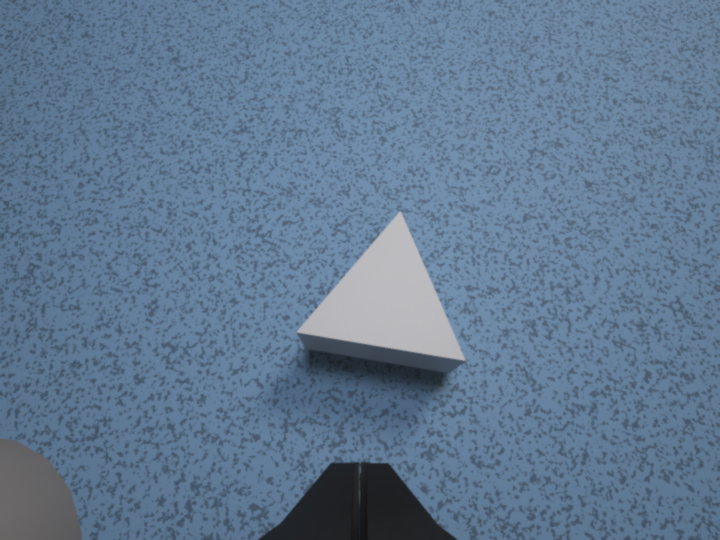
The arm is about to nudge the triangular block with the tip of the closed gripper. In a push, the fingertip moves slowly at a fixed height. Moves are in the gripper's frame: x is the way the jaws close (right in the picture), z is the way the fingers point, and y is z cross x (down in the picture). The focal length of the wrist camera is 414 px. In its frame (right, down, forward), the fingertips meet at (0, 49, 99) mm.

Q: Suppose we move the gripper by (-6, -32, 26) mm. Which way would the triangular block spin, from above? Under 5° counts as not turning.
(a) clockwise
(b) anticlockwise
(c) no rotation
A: a
